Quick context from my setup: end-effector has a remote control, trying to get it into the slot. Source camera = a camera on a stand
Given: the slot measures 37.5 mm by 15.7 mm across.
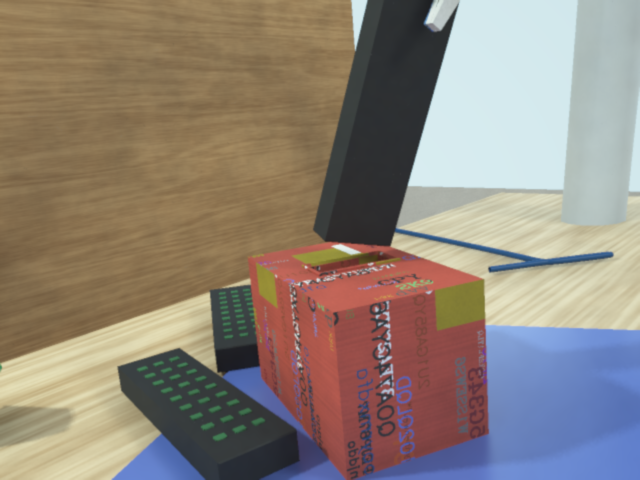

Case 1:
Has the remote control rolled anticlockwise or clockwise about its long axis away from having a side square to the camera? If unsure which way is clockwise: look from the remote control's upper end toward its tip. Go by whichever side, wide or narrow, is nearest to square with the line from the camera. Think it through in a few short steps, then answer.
Across its tip, its midline runs from (319, 236) to (382, 241)
Square to the camera, that would run from (316, 230) to (386, 248)
So it's rolled about 31° anticlockwise
Answer: anticlockwise
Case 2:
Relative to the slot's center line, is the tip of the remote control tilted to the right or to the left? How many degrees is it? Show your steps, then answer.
Tip at (351, 239)
50 mm back along its center line: (377, 139)
If it were straight, that would be at (344, 136)
The difference has a component of 32.9 px to the right
At about 2.13 px/mm, that's 32.9 / 2.13 = 15.4 mm
Its upper end leans asin(15.4 / 50) = 18° that way, so its tip points to the left
Answer: 18° left
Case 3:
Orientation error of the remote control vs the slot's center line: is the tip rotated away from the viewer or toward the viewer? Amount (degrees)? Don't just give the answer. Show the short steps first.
If it were straight, the remote control would be seen about 78° from end-on
It's seen about 73° from end-on
Its upper end leans 78 - 73 = 5° toward the viewer, so its tip points away from the viewer
Answer: 5° away
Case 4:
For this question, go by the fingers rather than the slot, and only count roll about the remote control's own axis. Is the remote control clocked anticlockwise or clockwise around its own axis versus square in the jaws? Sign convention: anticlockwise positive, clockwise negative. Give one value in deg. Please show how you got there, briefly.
Across its tip, its midline runs from (319, 236) to (382, 241)
Square in the fingers, that would run from (322, 239) to (378, 239)
So it's rolled about 11° clockwise
Answer: -11
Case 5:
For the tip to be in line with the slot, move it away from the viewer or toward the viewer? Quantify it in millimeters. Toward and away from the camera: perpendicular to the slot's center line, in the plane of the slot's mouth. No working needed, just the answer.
7.7 mm toward
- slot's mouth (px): (350, 261)
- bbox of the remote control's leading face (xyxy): [314, 231, 388, 246]
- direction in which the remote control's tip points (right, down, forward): [-0.22, 0.93, 0.31]
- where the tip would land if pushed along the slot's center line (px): (353, 257)
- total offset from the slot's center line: 7.8 mm
